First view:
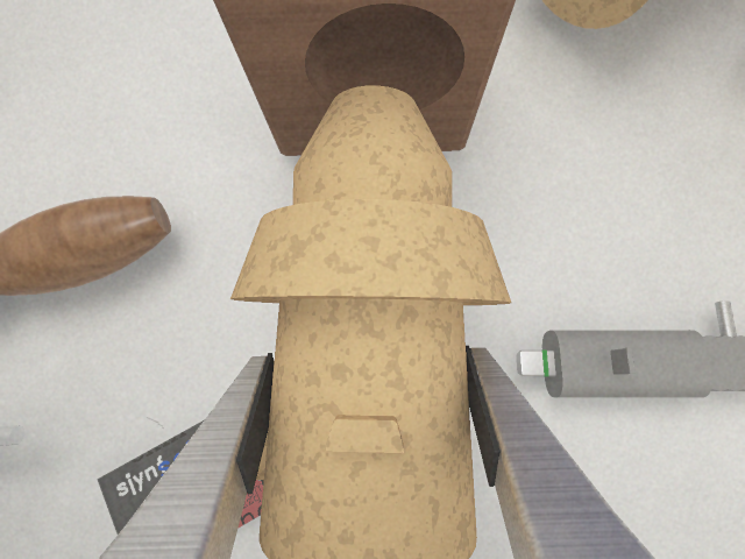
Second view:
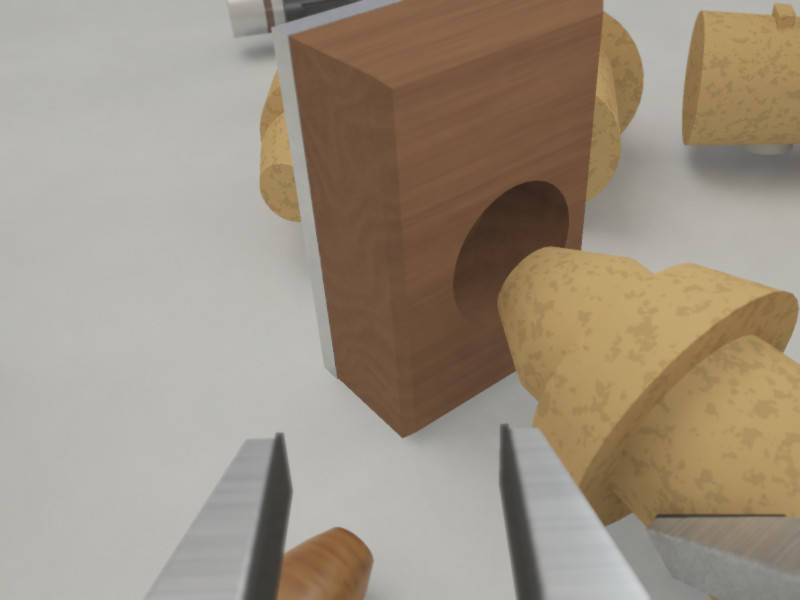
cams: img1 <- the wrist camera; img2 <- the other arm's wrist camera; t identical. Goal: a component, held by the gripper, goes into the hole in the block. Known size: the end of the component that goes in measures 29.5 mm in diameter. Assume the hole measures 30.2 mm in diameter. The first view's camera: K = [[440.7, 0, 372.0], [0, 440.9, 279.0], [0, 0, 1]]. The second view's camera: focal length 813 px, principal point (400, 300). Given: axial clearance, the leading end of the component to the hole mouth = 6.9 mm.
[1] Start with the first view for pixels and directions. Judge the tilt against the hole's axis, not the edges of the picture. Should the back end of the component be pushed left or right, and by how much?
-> Right, 2°
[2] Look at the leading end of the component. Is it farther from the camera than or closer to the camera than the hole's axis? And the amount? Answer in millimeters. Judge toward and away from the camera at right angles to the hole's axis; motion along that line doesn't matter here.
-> 1.6 mm farther
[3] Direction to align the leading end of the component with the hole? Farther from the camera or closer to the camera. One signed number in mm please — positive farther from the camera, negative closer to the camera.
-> -1.6
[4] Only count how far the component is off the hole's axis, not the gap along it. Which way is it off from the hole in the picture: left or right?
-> Left
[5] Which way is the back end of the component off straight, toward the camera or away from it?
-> Away from the camera, by 9°.
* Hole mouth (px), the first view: (384, 69)
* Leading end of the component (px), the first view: (373, 107)
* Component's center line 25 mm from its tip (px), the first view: (372, 236)
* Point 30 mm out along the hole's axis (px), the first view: (389, 216)
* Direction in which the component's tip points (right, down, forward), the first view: [0.01, -1.00, 0.08]
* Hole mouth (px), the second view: (513, 255)
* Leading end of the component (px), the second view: (530, 282)
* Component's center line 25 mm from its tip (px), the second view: (630, 368)
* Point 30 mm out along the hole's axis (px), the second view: (639, 331)
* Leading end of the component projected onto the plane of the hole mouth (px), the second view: (504, 266)
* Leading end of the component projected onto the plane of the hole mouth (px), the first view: (373, 76)
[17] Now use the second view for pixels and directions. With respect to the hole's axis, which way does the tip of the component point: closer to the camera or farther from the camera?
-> Closer
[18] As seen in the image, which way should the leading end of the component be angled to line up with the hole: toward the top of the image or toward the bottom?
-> bottom
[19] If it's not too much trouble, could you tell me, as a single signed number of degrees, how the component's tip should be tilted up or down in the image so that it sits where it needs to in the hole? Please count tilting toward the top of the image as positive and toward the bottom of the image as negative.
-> -8°
